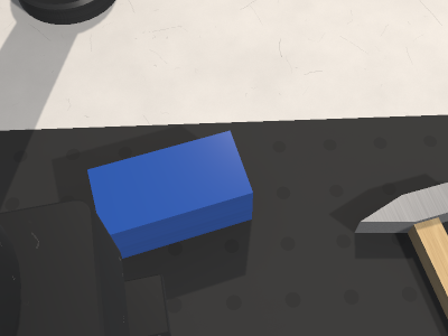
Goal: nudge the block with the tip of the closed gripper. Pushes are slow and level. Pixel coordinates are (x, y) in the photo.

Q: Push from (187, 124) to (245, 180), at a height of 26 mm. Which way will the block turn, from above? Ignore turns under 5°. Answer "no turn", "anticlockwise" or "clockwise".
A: clockwise
